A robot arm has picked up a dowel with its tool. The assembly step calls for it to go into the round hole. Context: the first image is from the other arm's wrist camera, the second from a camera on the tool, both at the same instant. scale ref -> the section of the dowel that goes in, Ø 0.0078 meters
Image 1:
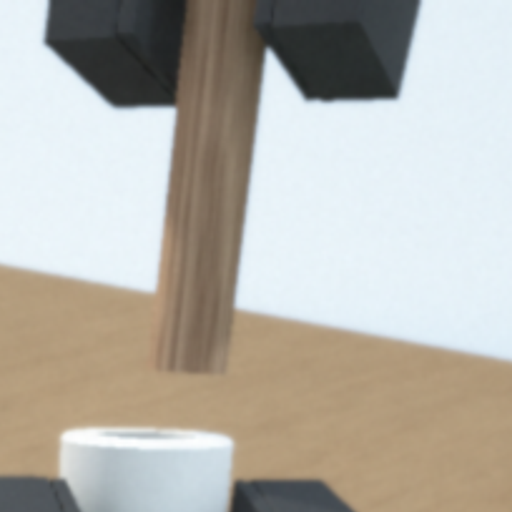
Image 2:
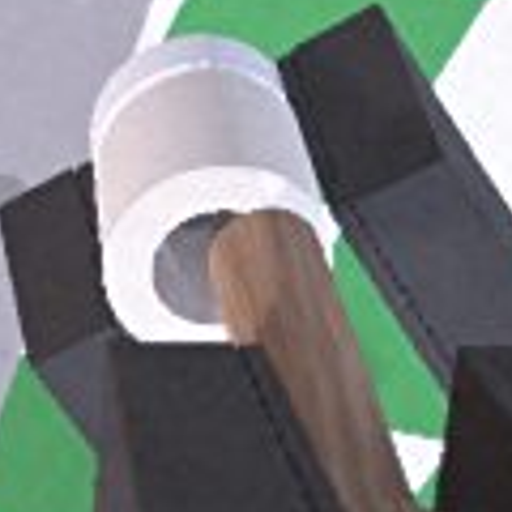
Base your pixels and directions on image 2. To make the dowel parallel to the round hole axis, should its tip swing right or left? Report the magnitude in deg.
right, 3°
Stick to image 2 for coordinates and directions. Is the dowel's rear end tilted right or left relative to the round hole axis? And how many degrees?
right, 3°
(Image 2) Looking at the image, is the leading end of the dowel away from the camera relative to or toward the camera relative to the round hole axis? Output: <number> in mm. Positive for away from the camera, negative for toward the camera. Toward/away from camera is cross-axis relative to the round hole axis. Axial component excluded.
-3.9
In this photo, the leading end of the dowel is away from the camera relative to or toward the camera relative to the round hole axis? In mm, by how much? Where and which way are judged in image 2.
toward, 3.9 mm
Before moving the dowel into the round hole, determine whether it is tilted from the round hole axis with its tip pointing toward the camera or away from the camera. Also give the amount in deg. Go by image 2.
0°
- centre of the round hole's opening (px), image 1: [145, 435]
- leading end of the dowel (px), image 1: [186, 371]
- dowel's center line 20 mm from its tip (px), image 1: [210, 164]
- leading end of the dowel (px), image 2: [264, 257]
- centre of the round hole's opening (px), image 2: [218, 268]
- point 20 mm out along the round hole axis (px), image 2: [246, 420]
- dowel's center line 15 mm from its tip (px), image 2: [301, 370]
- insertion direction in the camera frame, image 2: [0.07, -0.60, 0.80]
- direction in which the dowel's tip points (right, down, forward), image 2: [0.02, -0.59, 0.81]
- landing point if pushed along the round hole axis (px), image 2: [255, 213]
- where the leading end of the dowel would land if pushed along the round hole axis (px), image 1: [182, 433]
